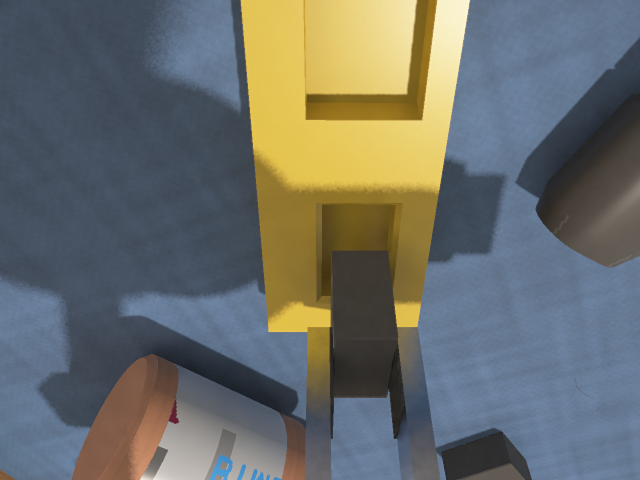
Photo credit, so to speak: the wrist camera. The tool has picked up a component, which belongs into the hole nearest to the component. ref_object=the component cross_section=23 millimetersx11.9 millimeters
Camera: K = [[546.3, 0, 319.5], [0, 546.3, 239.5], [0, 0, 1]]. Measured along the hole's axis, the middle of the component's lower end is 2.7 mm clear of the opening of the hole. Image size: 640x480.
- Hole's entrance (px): (356, 256)
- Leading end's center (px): (357, 283)
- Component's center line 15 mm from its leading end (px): (360, 339)
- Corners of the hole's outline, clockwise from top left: (321, 207), (396, 208), (386, 299), (321, 299)
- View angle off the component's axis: 51.0°
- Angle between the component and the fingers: 0.0°
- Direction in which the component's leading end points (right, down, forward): [0.00, -0.72, 0.69]
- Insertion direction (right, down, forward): [0.00, -0.62, 0.79]
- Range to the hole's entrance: 12.3 cm
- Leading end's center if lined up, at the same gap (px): (357, 264)
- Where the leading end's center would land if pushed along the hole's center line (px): (356, 275)
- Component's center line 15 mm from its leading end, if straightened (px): (360, 333)
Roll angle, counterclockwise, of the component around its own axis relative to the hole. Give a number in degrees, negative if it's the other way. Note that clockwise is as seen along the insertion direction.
0.0
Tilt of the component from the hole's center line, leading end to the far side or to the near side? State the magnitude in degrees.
8.2° to the near side
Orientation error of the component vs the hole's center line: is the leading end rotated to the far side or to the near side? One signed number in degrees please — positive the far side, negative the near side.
-8.2
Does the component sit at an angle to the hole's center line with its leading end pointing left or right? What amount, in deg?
0.6° right
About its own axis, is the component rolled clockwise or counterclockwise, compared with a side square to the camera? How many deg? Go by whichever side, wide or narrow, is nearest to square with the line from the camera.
5.0° clockwise
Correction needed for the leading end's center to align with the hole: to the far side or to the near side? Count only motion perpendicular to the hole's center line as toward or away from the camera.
Near side
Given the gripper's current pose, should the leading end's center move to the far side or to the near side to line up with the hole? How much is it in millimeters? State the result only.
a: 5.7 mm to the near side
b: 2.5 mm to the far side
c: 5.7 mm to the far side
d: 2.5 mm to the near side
a
